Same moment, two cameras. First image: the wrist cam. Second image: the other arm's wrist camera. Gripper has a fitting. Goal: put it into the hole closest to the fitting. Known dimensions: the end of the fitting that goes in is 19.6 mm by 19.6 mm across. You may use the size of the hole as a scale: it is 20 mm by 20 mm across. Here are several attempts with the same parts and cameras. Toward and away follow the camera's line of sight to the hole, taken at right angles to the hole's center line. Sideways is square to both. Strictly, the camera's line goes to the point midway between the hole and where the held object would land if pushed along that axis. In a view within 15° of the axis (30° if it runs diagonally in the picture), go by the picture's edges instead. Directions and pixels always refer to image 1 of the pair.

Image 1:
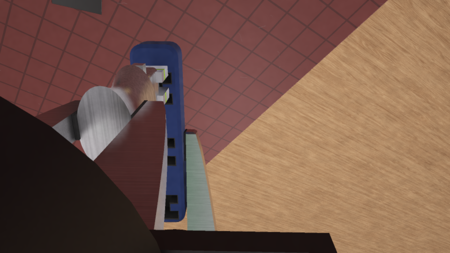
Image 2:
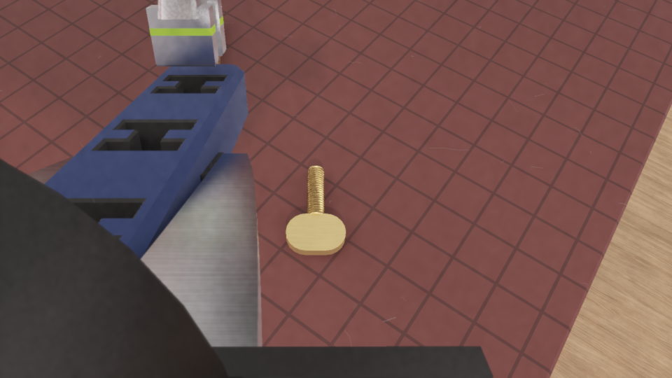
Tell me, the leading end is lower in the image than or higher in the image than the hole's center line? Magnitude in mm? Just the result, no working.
higher, 6.5 mm
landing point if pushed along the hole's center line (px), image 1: (155, 78)
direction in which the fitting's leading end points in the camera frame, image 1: [0.03, -0.37, 0.93]

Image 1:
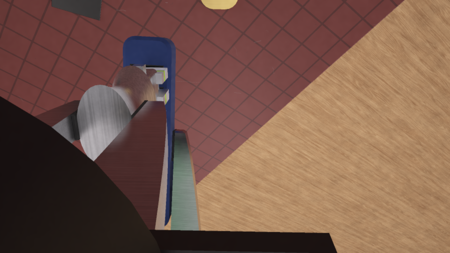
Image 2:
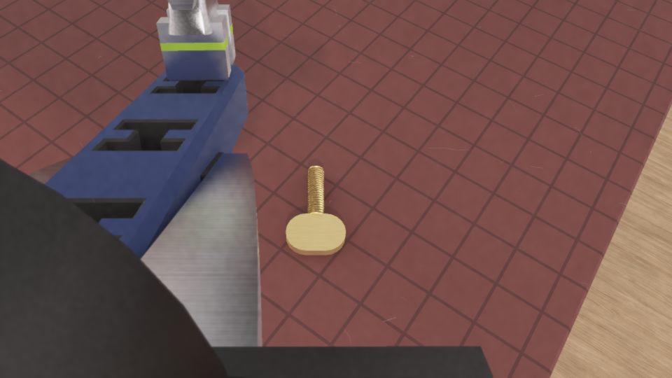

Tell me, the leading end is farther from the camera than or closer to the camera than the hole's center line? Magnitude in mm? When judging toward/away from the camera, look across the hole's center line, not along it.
closer, 4.4 mm
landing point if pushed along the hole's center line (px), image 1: (154, 82)
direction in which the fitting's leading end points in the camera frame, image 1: [0.02, -0.35, 0.94]

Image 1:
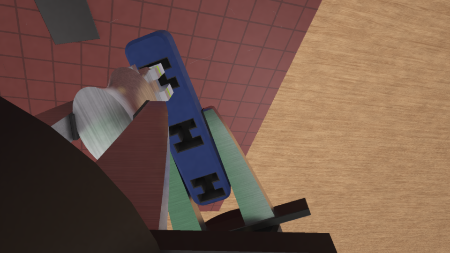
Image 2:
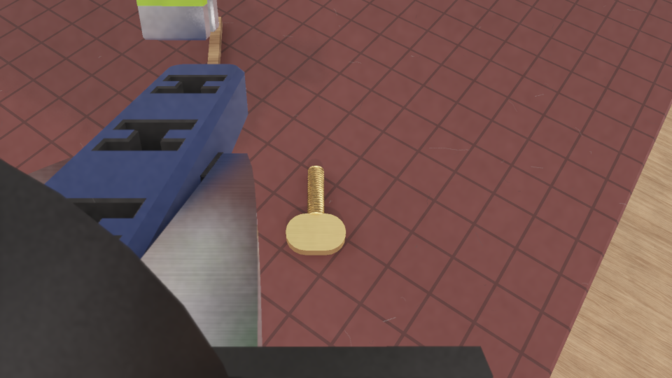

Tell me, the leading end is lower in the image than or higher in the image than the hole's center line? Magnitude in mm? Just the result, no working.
0.0 mm
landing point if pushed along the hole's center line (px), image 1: (158, 77)
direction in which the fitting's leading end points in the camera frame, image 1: [0.02, -0.35, 0.94]

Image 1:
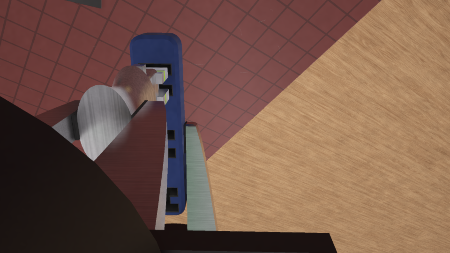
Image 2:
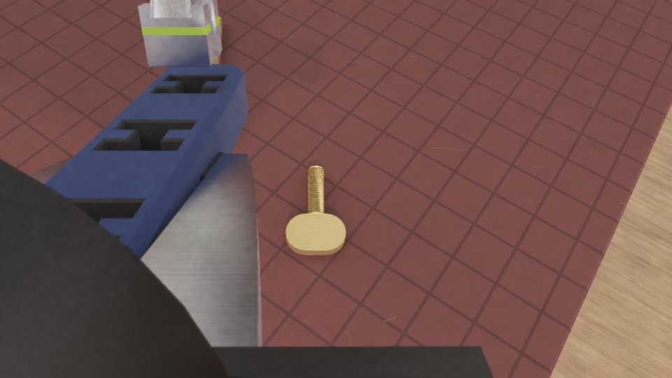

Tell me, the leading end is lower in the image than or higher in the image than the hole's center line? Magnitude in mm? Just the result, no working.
0.0 mm
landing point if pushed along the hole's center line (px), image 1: (155, 80)
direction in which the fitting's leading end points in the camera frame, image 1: [0.02, -0.35, 0.94]

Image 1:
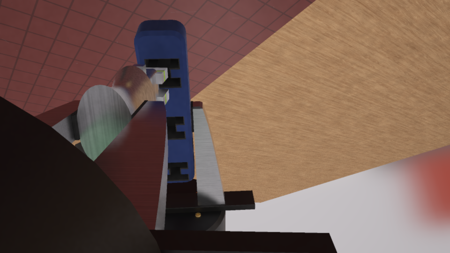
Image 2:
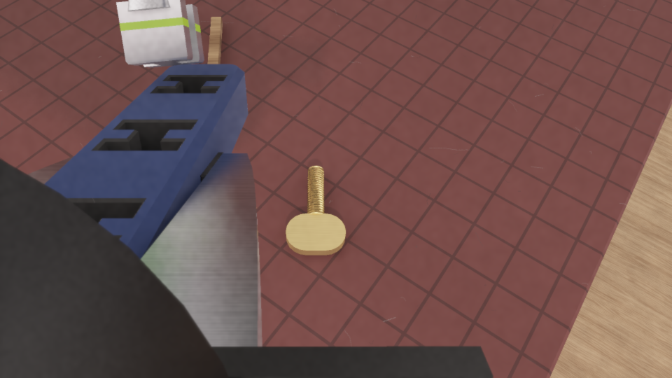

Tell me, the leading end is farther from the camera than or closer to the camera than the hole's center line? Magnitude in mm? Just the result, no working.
farther, 3.5 mm
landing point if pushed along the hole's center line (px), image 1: (154, 76)
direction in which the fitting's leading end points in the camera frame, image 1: [0.02, -0.35, 0.94]

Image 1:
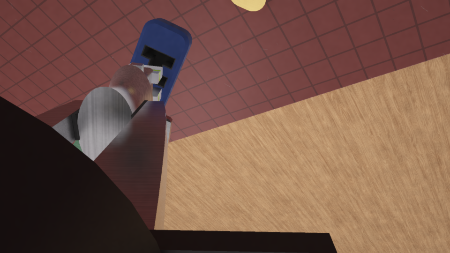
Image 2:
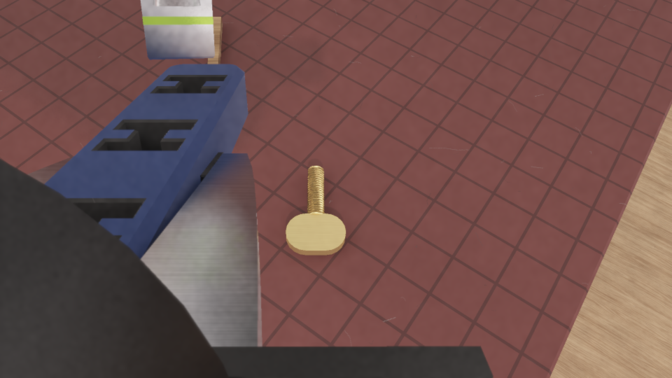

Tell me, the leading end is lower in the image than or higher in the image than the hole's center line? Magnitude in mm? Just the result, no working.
lower, 6.2 mm
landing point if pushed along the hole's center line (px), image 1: (150, 76)
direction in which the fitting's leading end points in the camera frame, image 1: [-0.02, -0.37, 0.93]
